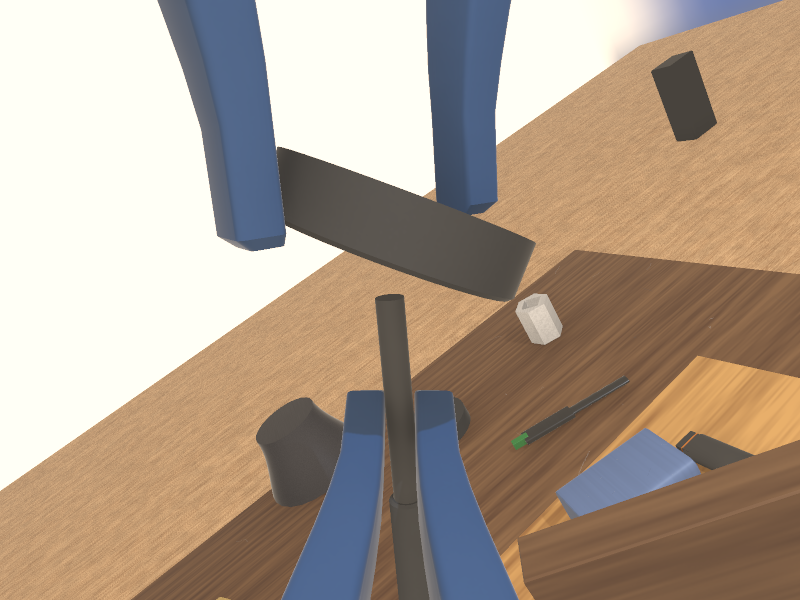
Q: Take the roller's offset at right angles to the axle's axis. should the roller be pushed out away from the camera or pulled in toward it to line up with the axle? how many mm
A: pushed out away from the camera, 8.5 mm
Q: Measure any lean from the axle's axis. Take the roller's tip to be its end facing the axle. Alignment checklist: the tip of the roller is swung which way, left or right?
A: left
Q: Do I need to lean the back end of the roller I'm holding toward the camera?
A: Yes.
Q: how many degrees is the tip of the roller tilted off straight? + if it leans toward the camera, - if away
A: +4.7°
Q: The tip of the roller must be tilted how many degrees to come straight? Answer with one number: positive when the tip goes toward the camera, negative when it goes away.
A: -4.7°
